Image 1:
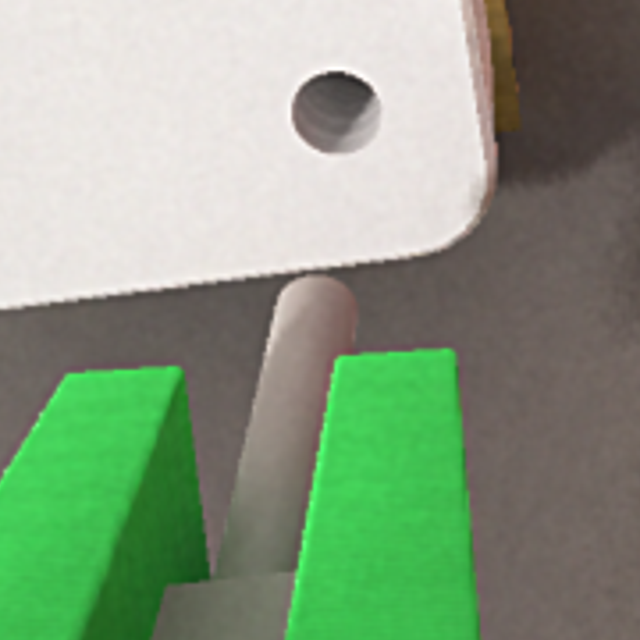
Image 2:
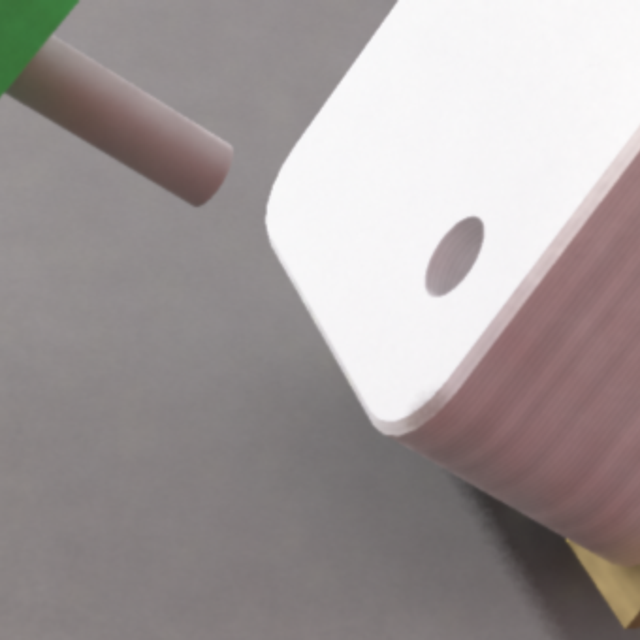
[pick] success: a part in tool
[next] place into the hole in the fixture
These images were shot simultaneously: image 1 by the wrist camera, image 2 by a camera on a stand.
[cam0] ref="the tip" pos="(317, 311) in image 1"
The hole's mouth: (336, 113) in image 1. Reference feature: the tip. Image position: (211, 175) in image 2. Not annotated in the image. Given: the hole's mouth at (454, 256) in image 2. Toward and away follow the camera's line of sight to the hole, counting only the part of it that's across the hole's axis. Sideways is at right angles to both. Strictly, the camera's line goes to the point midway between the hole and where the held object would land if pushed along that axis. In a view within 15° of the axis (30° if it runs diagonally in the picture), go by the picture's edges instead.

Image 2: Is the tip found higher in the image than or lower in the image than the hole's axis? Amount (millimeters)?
Lower, 5.1 mm

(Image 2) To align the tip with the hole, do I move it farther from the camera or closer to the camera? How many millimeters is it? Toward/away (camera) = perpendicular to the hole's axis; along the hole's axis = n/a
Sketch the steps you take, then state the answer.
Image 2: tip at (211, 175), hole at (454, 256)
Image 1: tip at (317, 311), hole at (336, 113)
Let g be the gap along the axis, d the offset away from image 2's camera, and s the offset downward in image 2
s ≈ 5.1 mm
In image 2 it looks 21.1 mm out along the axis: 0.89 g + 0.46 d - 0.01 s = 21.1
In image 1 it looks 1.6 mm across the axis (right is positive): -0.85 d + 0.53 s = 1.6
Solving: g = 23.1 mm, d = 1.3 mm
=> Closer, 1.3 mm

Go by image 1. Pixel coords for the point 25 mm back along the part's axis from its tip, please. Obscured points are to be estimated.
(272, 559)

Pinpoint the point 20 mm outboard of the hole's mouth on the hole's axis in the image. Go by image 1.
(313, 227)

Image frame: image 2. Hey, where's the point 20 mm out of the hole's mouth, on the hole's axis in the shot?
(276, 145)

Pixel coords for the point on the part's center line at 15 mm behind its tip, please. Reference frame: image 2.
(64, 86)

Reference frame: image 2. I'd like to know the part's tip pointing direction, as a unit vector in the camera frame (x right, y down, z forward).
[0.77, 0.42, 0.49]

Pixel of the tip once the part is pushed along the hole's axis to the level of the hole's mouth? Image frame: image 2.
(418, 301)

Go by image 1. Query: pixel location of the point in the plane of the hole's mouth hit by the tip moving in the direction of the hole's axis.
(343, 166)

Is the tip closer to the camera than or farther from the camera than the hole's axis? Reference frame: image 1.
Farther
